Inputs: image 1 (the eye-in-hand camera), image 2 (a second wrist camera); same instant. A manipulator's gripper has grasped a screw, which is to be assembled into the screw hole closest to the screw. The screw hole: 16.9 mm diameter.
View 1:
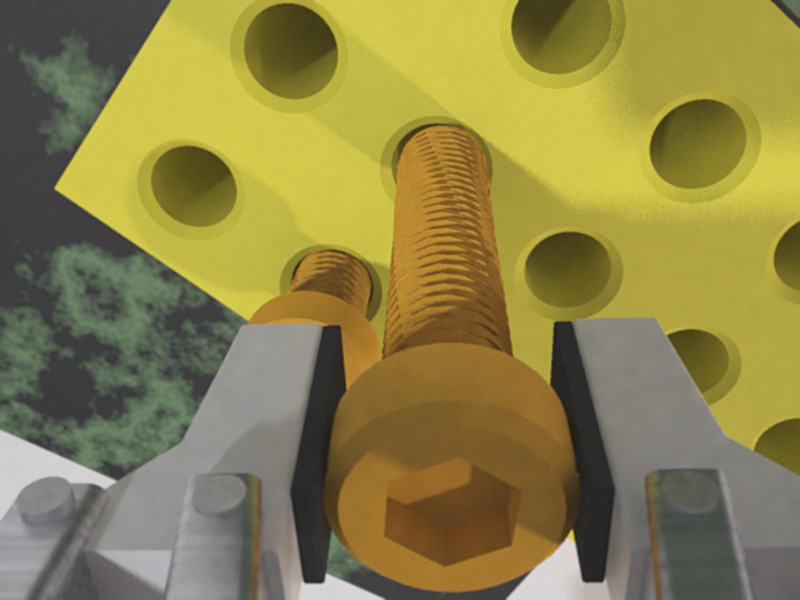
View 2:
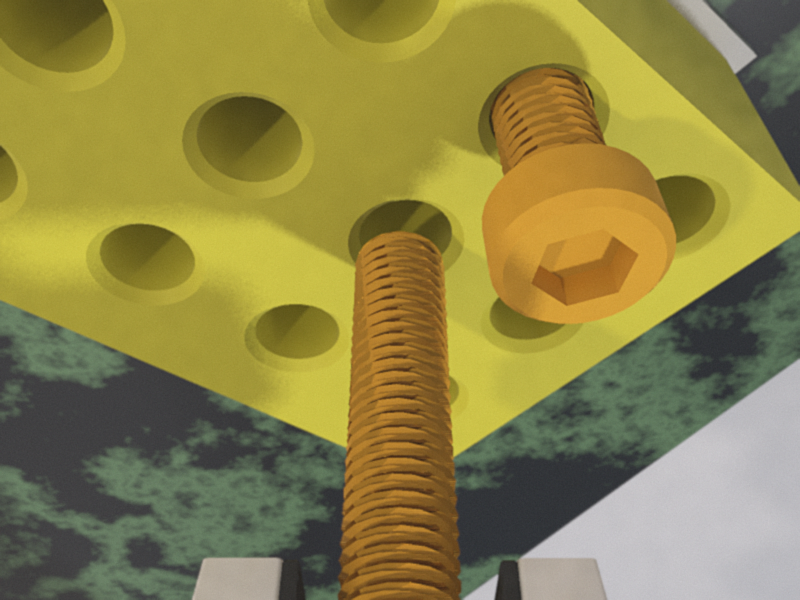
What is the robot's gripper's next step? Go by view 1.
Tilt the screw's tail end 3° left, pivoting on its tip. Move the screw 1 mm left and 2 mm to the far side. Then slide it straight in.
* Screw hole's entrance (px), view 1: [436, 170]
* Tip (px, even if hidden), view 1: [442, 165]
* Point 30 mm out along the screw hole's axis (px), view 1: [427, 240]
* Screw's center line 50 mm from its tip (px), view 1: [446, 312]
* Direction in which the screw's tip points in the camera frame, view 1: [0.03, -0.52, 0.86]
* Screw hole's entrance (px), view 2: [406, 243]
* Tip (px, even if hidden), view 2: [399, 262]
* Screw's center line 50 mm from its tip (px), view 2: [399, 507]
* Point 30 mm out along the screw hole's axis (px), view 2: [416, 374]
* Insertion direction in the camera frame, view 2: [-0.05, -0.73, 0.69]
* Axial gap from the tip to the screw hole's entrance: 3 mm
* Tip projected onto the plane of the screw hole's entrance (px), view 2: [399, 251]
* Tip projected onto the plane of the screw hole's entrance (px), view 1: [442, 160]
